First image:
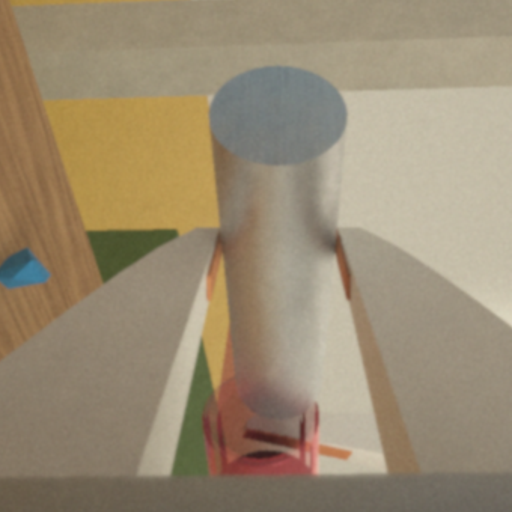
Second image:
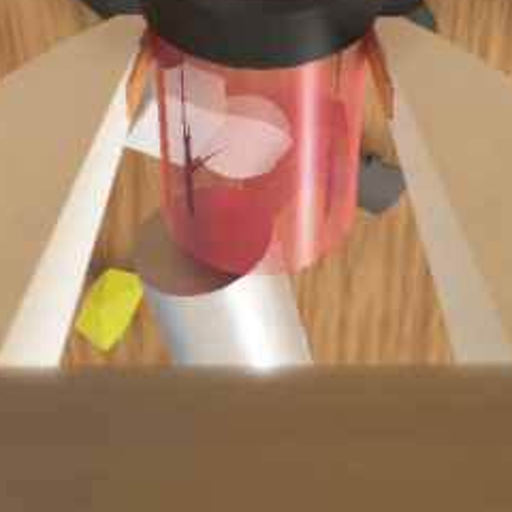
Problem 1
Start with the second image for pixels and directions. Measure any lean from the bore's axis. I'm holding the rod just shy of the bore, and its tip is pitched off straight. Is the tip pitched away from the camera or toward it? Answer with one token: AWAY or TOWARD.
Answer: AWAY
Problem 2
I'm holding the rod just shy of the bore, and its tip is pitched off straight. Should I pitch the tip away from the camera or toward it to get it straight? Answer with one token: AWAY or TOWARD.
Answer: TOWARD
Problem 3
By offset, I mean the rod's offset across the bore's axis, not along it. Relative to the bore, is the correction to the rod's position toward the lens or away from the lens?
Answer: Away from the lens
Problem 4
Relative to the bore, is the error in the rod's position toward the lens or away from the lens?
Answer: Toward the lens
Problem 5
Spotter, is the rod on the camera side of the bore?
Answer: Yes
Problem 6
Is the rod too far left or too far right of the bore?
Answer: left
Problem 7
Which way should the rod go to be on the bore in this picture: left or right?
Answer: right
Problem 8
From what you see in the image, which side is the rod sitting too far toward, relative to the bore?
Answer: The left
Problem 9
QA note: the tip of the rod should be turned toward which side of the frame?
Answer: Right
